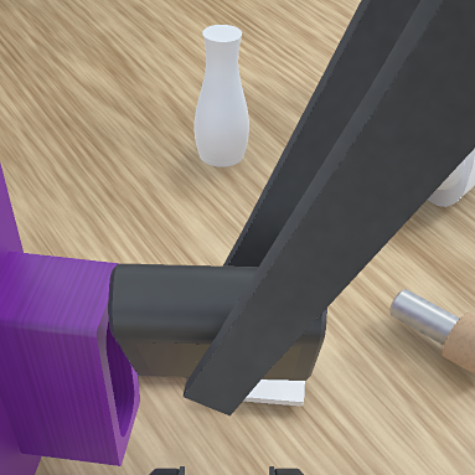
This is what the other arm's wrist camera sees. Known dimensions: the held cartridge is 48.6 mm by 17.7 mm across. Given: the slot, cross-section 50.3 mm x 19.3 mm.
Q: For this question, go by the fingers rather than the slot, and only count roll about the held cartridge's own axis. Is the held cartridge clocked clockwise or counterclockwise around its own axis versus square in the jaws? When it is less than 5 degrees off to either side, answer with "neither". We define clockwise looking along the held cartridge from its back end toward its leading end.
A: Counterclockwise

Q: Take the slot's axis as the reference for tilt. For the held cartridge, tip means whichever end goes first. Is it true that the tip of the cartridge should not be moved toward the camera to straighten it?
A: Yes

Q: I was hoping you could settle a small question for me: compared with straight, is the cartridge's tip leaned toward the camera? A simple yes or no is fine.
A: Yes

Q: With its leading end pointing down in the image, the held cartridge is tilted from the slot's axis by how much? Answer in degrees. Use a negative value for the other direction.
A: 5

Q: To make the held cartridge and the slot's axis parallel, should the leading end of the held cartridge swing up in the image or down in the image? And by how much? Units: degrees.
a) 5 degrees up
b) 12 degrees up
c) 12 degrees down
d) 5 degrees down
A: a

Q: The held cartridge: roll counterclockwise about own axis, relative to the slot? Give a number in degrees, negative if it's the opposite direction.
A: 29

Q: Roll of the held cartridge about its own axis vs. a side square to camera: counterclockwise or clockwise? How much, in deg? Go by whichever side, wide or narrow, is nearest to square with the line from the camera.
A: 17 degrees clockwise

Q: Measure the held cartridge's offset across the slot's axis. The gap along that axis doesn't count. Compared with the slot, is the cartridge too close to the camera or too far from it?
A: Too close

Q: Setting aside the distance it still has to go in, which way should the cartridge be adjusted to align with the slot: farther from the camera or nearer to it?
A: Farther

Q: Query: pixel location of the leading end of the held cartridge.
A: (126, 325)

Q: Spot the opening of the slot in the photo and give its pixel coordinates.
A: (121, 371)

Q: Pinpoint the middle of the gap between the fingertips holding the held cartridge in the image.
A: (219, 349)

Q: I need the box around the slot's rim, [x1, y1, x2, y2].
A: [106, 298, 134, 436]

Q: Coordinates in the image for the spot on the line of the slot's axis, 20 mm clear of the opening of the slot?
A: (186, 379)

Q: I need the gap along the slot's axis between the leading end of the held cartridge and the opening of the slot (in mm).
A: 8

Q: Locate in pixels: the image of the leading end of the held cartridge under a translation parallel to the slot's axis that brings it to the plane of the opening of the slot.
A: (96, 321)

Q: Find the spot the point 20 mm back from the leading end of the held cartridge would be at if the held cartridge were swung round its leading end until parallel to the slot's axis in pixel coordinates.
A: (204, 334)
